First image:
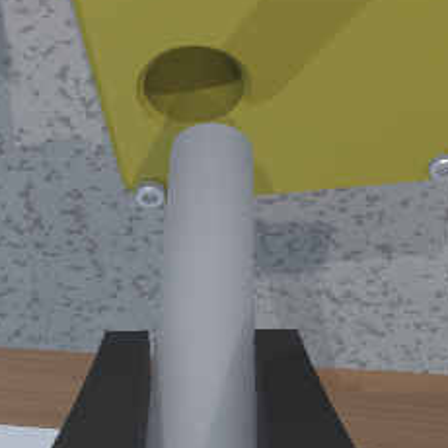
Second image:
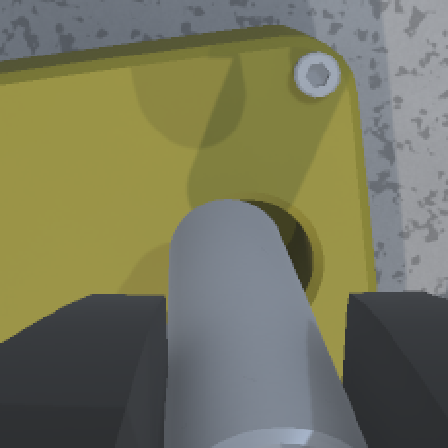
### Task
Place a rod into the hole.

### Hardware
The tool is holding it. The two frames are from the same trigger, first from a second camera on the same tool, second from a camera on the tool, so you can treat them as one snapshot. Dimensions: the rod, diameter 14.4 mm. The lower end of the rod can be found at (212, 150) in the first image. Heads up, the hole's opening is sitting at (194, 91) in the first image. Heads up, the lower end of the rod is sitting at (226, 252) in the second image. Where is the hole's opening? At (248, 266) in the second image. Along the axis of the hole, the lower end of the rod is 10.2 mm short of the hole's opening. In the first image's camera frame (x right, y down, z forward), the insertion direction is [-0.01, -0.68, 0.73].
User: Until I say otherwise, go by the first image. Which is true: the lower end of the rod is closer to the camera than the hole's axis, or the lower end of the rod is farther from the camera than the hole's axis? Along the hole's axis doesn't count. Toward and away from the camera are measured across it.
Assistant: Farther

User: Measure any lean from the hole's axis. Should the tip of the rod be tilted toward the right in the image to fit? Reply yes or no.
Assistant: no

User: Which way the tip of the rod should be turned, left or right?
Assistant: It should be turned to the left.

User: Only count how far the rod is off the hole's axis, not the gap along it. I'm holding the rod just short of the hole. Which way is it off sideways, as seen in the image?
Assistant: Right.

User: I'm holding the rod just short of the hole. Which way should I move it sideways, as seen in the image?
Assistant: Left.

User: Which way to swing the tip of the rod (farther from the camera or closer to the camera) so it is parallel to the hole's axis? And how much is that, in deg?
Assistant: 0°
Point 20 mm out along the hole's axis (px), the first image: (194, 171)
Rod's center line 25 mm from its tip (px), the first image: (207, 263)
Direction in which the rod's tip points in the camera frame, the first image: [0.03, -0.68, 0.73]
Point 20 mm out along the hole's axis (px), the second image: (253, 315)
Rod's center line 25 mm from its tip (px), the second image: (238, 321)
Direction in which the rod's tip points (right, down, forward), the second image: [-0.04, -0.16, 0.99]
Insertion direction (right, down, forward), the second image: [0.00, -0.16, 0.99]
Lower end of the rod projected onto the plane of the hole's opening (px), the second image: (225, 232)
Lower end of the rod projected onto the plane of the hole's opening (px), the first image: (211, 111)
